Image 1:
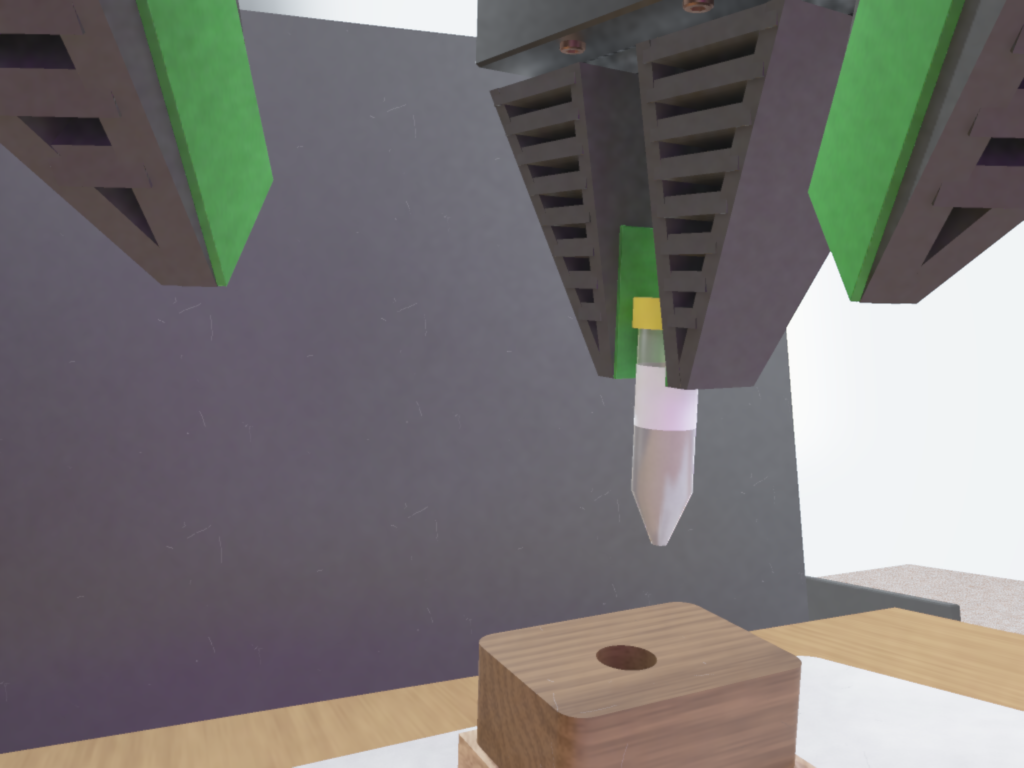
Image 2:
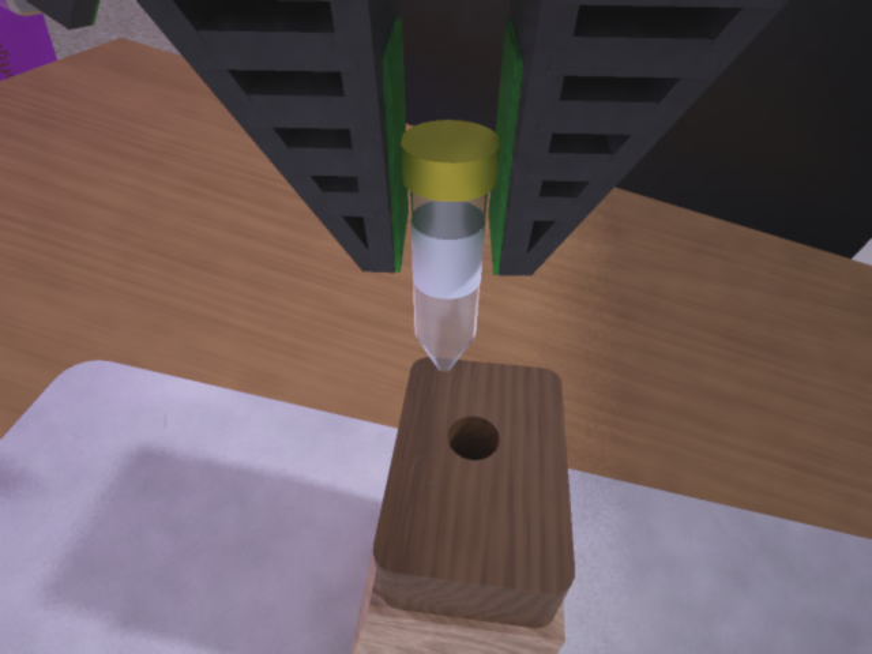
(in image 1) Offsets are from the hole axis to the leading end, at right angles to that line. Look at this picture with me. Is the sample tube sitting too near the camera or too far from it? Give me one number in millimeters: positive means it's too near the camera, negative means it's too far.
+5.4 mm
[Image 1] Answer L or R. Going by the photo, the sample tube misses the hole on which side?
R
